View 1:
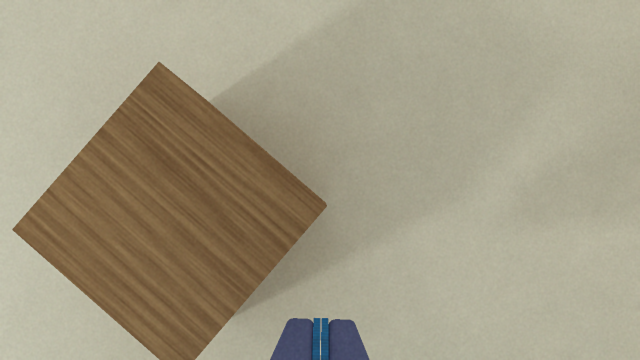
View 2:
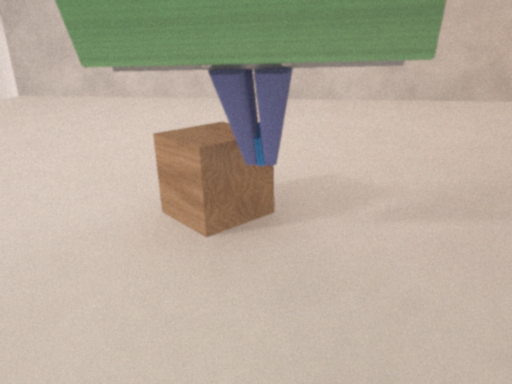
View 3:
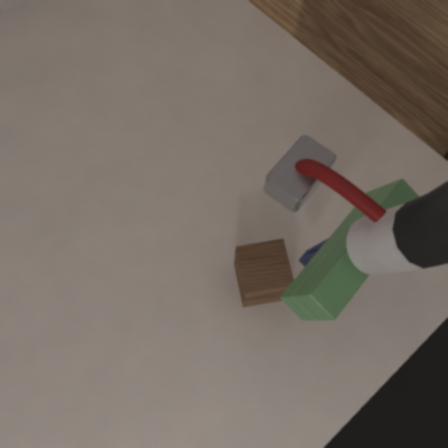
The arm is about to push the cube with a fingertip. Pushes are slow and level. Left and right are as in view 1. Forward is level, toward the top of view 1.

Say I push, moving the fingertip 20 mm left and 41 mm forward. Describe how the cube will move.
It slides, and turns counterclockwise by about 35° (seen from above).

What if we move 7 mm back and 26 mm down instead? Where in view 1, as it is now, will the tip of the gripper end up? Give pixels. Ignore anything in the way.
(321, 342)

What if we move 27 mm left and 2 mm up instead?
(208, 345)

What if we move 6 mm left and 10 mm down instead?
(297, 332)
